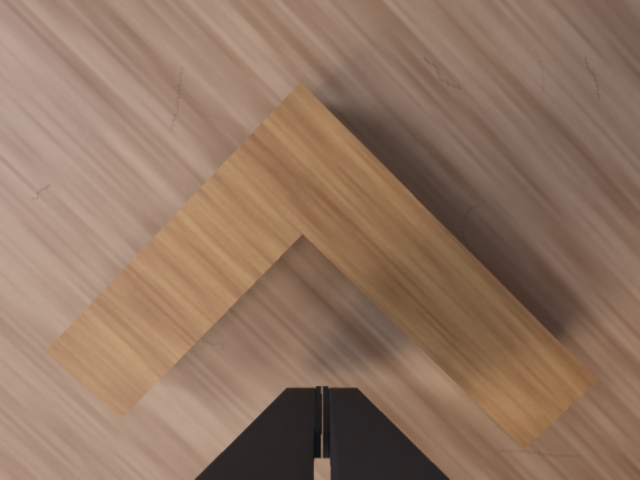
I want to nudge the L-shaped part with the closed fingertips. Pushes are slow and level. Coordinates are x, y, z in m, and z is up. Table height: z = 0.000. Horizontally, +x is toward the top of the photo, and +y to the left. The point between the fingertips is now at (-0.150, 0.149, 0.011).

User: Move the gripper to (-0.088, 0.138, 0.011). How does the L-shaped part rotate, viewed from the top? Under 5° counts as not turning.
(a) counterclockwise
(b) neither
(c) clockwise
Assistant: a
